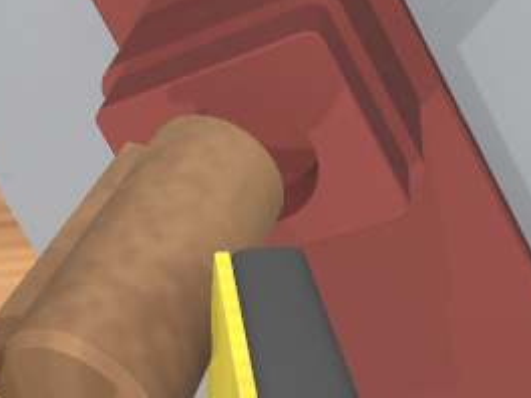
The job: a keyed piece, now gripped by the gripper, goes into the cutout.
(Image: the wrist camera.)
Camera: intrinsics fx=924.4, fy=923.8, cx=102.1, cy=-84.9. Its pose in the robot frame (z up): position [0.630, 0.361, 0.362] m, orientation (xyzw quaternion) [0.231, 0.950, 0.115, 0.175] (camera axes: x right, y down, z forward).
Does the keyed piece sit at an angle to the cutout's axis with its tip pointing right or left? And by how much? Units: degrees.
right, 9.3°

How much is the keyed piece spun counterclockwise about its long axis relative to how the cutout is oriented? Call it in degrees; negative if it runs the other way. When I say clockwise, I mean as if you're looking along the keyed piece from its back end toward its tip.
-27.2

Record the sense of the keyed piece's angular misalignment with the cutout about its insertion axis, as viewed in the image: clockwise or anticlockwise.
clockwise

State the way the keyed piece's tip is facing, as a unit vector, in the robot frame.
[-0.20, 0.01, -0.98]

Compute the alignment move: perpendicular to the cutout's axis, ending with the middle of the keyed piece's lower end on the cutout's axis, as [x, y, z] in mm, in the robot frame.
[-0.3, 4.9, 0.0]

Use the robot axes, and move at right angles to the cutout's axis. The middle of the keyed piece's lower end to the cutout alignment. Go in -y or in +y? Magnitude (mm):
+y, 4.9 mm

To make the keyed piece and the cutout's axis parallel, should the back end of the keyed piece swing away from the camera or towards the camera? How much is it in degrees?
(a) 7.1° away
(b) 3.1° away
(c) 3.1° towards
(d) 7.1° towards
d

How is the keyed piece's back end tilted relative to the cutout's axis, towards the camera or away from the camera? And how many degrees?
away, 7.1°

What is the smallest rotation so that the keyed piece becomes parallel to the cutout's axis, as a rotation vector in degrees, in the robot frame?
[-1, -12, 0]

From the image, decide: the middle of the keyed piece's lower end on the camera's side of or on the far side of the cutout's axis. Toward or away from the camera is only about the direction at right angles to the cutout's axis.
camera's side

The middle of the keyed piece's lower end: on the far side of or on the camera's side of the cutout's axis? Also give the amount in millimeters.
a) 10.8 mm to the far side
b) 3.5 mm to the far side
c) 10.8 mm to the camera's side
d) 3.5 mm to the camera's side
d
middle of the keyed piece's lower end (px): (216,172)
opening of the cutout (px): (246,163)
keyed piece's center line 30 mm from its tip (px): (113,346)
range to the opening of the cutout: 13.3 cm
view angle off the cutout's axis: 33.3°
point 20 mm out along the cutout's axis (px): (223,255)
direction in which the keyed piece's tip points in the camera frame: [0.45, -0.36, 0.82]
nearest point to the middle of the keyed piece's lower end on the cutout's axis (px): (236,202)
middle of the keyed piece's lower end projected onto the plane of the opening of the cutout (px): (228,134)
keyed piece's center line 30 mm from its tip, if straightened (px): (165,340)
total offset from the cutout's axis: 4.9 mm
